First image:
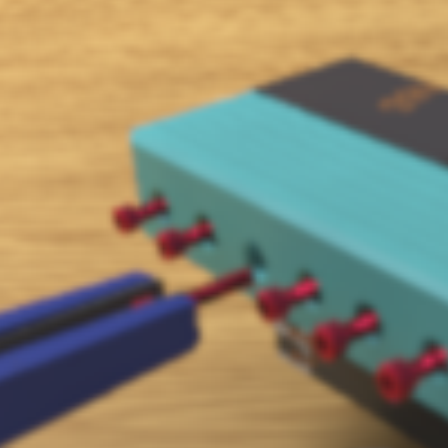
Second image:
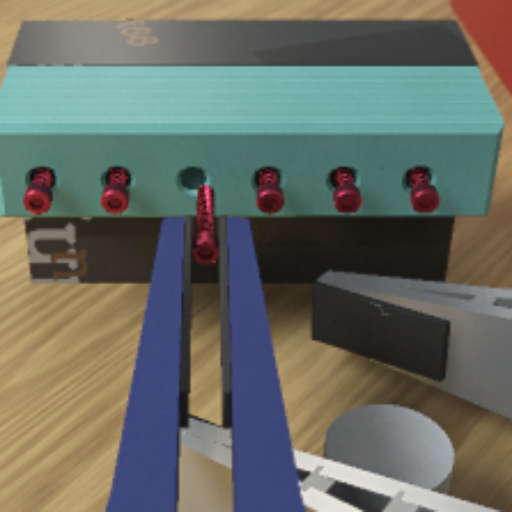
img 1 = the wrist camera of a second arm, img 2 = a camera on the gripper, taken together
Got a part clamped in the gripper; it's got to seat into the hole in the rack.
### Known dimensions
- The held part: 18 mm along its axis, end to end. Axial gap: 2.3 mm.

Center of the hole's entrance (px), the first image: (254, 259)
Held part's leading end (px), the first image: (250, 276)
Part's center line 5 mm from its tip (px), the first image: (219, 288)
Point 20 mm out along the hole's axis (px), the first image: (130, 308)
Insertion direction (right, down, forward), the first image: [0.82, -0.31, 0.49]
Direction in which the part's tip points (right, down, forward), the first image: [0.82, -0.31, 0.49]
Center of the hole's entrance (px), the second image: (193, 180)
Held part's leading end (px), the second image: (205, 192)
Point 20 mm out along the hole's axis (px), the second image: (191, 246)
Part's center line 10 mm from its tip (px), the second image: (205, 224)
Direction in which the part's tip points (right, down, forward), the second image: [0.00, -0.56, 0.83]
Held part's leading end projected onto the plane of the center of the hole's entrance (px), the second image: (205, 185)
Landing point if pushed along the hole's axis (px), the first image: (263, 270)
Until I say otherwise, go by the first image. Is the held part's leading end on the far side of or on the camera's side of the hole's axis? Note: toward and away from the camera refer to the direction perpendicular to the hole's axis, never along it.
Camera's side
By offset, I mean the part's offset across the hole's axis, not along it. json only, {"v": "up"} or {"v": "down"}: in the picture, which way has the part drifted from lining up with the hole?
{"v": "down"}
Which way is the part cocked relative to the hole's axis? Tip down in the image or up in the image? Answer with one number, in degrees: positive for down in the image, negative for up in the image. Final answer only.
0
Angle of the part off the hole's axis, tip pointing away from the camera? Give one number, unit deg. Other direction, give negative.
0
